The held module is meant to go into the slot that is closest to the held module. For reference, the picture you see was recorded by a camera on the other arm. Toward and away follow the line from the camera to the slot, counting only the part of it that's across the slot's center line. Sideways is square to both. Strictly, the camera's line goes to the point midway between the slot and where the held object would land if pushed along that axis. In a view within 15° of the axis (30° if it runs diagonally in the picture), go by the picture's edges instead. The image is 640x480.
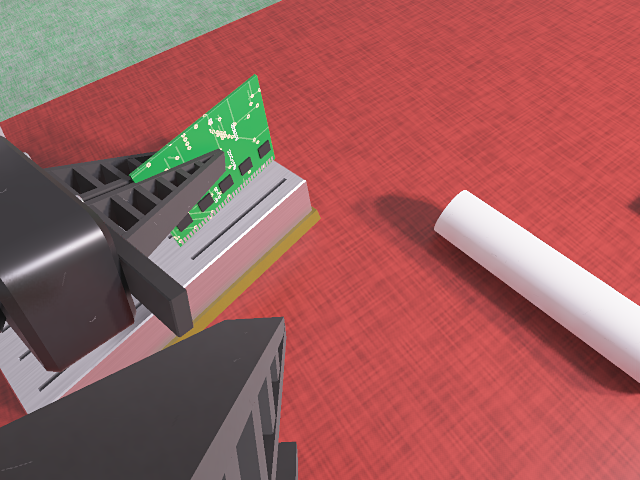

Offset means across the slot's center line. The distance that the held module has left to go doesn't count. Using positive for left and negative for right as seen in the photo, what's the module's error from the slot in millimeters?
+1.8 mm
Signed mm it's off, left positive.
1.8 mm
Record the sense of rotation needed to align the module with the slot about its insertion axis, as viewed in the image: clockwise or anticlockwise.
clockwise
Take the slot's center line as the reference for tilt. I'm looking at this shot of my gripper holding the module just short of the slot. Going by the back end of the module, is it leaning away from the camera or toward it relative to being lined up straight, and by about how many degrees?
Toward the camera, 5°
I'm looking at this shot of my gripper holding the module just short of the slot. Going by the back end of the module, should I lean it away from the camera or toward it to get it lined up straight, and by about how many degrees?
Away from the camera, 5°
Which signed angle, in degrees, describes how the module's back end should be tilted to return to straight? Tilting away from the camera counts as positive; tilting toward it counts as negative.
+5°
